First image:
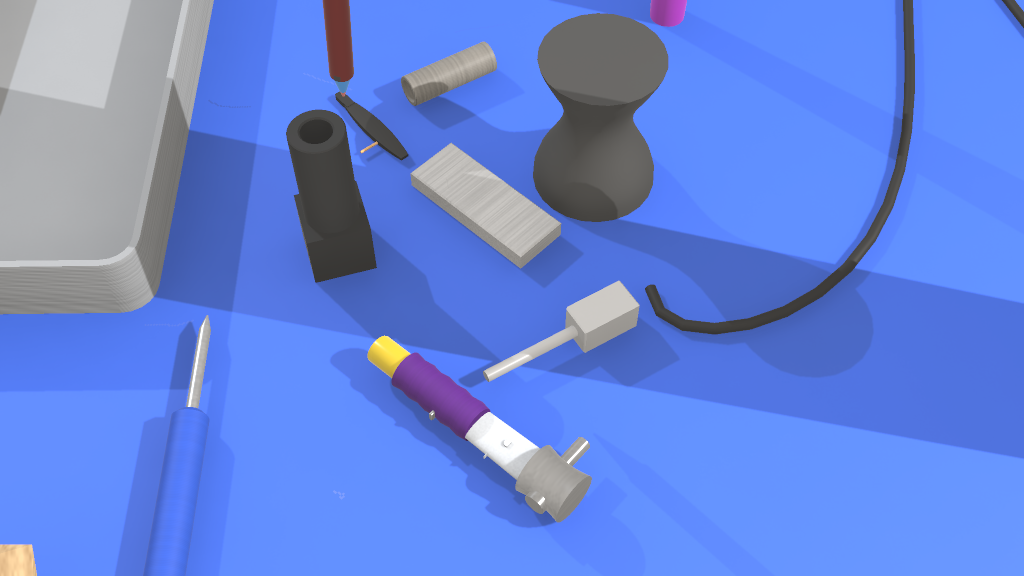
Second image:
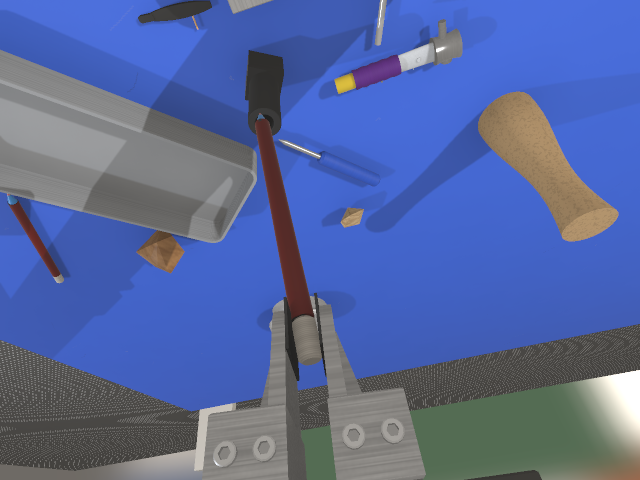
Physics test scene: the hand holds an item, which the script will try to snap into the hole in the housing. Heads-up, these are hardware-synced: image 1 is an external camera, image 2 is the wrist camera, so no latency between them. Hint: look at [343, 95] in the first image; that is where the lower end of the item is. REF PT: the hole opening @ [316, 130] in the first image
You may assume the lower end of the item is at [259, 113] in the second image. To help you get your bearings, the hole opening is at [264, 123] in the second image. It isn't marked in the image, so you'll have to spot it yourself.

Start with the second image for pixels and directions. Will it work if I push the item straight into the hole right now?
Not yet. Swing the item's rear end 6.0 degrees to the left, pivoting on its leading end. Move the item 2.6 mm to the right and 11.3 mm away from the viewer. Then slide it straight in.
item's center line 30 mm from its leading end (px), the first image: [338, 30]
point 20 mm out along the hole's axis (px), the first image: [307, 85]
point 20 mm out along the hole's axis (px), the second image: [265, 144]
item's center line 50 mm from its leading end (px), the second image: [272, 172]
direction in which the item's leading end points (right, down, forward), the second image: [-0.22, -0.75, 0.62]
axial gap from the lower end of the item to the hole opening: 8.3 mm
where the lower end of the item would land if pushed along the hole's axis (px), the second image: [259, 105]
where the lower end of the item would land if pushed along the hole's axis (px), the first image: [346, 113]
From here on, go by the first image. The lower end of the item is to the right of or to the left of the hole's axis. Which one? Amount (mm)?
right, 10.5 mm
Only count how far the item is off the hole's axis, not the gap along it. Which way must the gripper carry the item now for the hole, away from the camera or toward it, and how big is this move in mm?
Toward the camera, 5.1 mm.
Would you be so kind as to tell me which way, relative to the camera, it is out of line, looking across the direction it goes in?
Away from the camera
